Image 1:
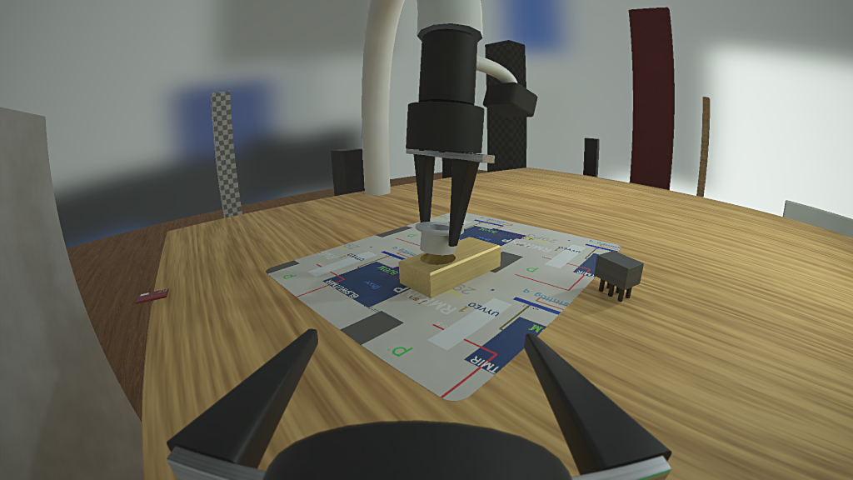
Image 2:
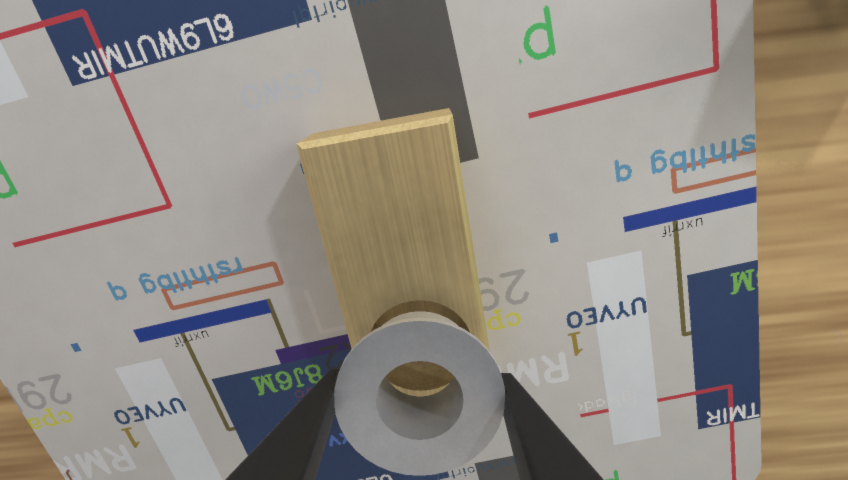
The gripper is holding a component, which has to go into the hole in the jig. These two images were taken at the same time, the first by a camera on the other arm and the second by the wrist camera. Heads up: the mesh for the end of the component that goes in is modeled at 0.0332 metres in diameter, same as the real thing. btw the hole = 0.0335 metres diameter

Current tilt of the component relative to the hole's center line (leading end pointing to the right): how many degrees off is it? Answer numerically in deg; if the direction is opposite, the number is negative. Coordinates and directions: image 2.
0
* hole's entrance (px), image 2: (420, 347)
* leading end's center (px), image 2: (420, 362)
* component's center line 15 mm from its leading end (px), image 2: (419, 388)
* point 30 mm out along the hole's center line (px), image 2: (418, 410)
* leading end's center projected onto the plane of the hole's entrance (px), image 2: (420, 347)
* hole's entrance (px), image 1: (437, 257)
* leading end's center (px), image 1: (437, 249)
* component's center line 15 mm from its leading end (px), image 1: (439, 234)
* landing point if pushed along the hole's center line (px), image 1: (437, 257)

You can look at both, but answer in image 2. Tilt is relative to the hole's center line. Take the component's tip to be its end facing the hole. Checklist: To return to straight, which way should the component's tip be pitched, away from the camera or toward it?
The tip should be pitched 7° toward the camera.
